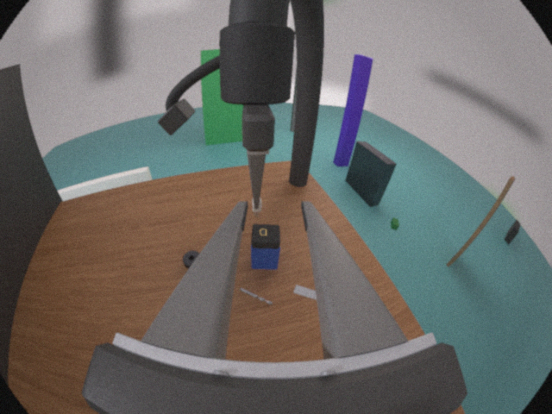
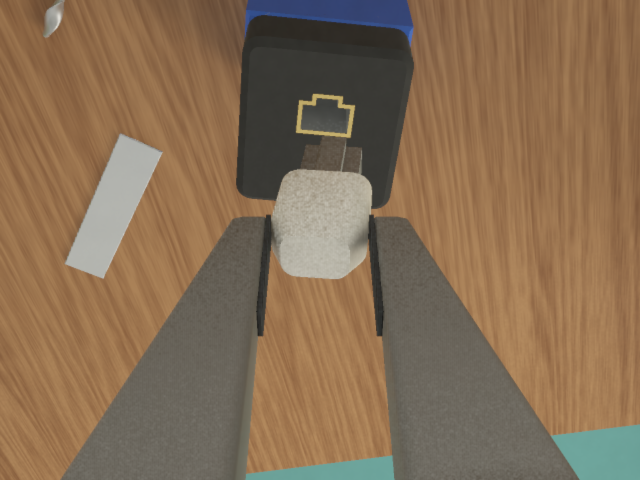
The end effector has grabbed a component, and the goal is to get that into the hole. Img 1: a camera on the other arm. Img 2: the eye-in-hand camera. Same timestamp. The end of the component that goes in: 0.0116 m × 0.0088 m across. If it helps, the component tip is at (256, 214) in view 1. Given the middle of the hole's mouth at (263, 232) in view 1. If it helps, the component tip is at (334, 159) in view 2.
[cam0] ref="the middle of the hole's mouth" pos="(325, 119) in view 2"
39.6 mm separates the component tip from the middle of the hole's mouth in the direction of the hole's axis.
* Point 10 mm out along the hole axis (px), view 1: (263, 228)
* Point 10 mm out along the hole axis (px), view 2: (325, 138)
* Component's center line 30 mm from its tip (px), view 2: (317, 242)
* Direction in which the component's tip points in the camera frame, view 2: [0.11, -0.58, 0.81]
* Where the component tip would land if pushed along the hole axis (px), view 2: (332, 78)
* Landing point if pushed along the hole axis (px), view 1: (256, 231)
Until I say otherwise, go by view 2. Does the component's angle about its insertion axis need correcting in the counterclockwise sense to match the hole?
No.
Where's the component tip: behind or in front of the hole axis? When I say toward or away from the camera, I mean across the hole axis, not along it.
In front
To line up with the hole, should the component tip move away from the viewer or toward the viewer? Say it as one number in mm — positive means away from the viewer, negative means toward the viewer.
+11.2
